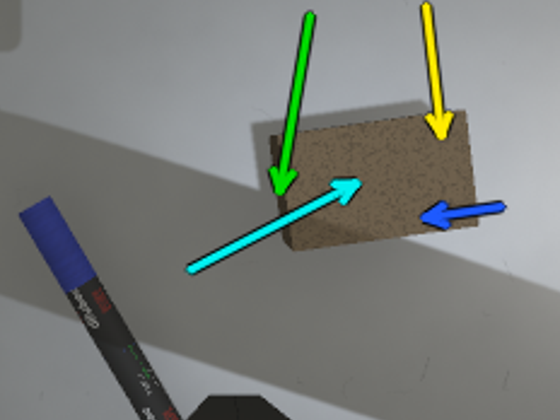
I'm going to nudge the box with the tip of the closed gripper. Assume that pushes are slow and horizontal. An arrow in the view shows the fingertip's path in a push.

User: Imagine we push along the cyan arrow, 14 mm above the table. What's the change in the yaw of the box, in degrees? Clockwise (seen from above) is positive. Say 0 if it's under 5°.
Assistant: 0
